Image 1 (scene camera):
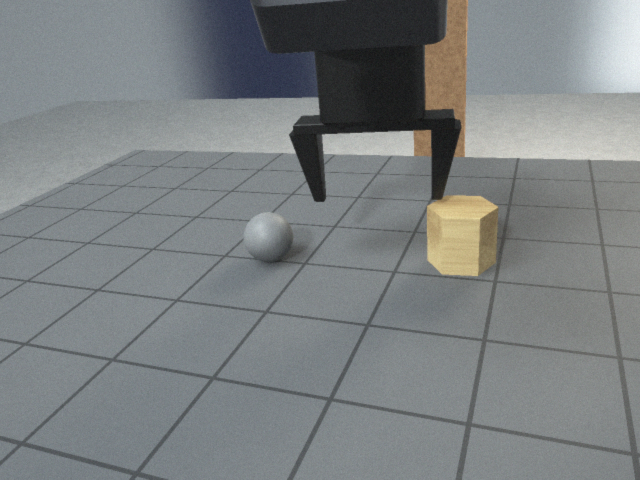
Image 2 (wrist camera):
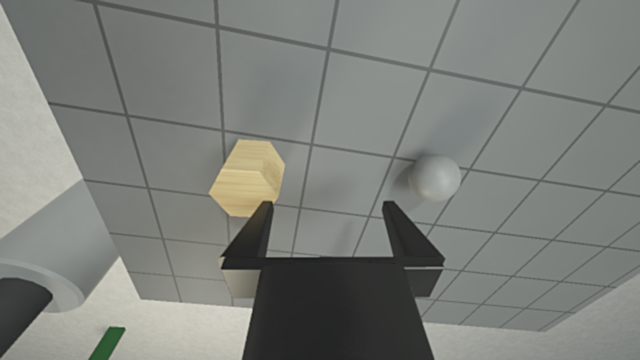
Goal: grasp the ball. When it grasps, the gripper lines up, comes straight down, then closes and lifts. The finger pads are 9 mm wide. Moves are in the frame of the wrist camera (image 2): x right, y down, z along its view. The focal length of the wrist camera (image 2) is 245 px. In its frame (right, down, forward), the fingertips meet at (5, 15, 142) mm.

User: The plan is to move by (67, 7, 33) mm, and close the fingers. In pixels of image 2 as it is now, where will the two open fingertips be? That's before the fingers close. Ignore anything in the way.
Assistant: (376, 211) and (464, 211)

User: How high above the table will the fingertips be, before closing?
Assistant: 17 mm

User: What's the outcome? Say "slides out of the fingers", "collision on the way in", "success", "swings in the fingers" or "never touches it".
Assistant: never touches it

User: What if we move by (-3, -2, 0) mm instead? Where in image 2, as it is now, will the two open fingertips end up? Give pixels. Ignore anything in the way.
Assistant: (267, 202) and (376, 202)

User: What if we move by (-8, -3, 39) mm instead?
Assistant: (272, 196) and (358, 196)

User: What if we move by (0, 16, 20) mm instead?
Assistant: (279, 227) and (374, 226)

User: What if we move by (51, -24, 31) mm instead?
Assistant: (354, 167) and (443, 167)
